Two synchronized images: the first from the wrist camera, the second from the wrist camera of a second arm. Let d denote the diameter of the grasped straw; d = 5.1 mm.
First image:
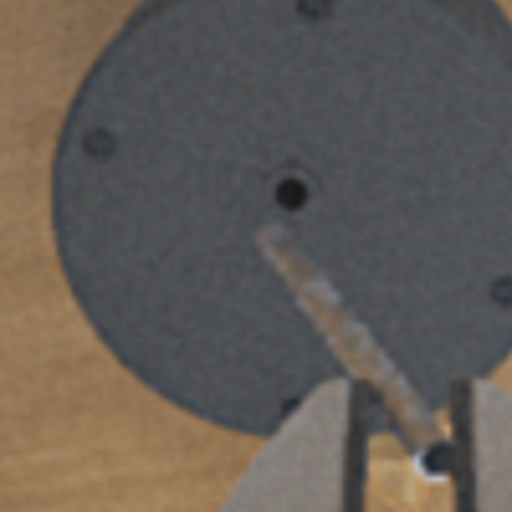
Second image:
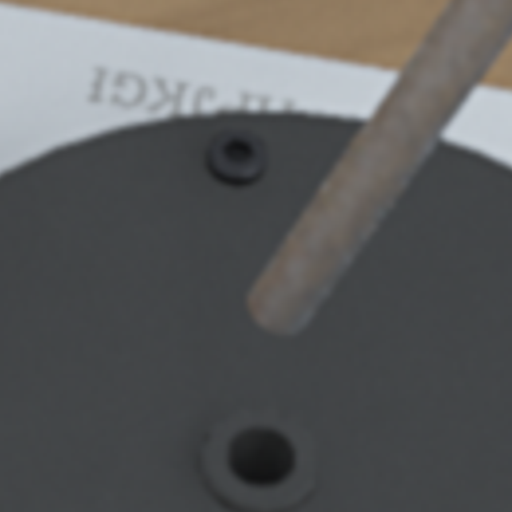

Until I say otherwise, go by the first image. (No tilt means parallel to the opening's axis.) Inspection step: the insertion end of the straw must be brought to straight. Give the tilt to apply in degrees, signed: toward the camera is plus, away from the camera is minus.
5.7°

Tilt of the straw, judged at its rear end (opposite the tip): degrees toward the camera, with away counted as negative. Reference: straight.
5.7°

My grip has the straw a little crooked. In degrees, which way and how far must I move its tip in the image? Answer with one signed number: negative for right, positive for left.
-17.7°

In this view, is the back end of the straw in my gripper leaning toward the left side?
No

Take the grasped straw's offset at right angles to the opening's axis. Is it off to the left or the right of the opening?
left
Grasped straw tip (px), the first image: [274, 237]
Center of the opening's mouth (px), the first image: [291, 194]
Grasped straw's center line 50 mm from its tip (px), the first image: [366, 362]
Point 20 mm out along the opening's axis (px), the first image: [282, 236]
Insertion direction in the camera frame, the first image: [0.00, -0.43, 0.90]
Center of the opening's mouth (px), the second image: [260, 456]
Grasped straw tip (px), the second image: [277, 308]
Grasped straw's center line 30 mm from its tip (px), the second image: [454, 56]
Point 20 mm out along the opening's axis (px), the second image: [289, 327]
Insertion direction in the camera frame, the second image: [-0.01, 0.42, 0.91]
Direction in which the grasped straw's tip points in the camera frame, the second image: [-0.32, 0.46, 0.83]
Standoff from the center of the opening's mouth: 22.0 mm
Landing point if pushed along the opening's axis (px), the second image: [246, 452]
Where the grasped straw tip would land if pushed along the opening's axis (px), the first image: [284, 191]

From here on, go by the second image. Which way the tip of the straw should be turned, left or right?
It should be turned to the right.
